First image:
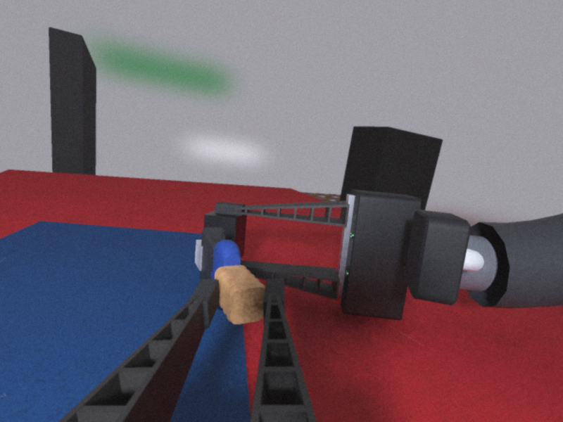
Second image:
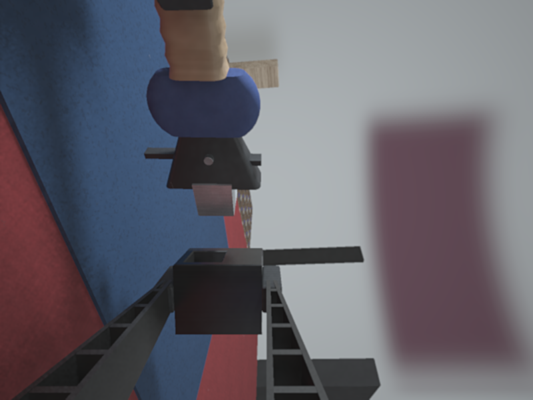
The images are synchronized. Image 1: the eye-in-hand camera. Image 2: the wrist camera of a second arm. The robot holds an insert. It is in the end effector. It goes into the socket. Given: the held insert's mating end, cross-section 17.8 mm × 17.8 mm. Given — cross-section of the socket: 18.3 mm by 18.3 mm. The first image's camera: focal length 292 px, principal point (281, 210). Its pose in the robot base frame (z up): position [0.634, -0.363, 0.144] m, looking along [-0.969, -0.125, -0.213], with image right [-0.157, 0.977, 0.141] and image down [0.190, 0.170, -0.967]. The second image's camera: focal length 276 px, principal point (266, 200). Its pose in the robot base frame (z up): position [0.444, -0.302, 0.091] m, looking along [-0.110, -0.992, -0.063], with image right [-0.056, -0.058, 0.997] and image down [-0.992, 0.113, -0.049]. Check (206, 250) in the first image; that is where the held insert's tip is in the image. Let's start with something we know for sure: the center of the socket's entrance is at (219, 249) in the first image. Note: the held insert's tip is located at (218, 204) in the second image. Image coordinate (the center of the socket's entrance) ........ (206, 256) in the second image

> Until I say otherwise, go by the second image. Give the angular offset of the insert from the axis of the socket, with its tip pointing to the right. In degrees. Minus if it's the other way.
6
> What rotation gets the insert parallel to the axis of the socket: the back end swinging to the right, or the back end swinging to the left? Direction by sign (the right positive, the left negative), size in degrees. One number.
6
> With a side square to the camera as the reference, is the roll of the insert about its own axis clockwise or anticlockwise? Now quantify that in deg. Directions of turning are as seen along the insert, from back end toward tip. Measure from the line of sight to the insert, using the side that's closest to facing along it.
13 degrees clockwise
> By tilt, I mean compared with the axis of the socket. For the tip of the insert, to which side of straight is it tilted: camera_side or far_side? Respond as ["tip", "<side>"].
["tip", "far_side"]
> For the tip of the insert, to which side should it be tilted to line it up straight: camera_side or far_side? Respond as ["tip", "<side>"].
["tip", "camera_side"]
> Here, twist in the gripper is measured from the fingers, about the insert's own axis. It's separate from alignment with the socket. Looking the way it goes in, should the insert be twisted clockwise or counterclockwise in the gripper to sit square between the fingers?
It should be twisted counterclockwise in the gripper.
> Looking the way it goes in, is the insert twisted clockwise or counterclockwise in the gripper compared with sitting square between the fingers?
It's twisted clockwise in the gripper.
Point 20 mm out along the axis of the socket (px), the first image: (210, 256)
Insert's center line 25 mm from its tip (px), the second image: (213, 164)
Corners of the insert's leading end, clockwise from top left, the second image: (205, 194), (236, 194), (233, 216), (199, 215)
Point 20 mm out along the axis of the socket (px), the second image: (205, 219)
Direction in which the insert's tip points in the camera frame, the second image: [-0.01, 0.75, 0.66]
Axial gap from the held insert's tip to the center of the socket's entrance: 28 mm
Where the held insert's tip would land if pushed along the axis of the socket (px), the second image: (219, 255)
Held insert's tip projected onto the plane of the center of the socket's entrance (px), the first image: (219, 241)
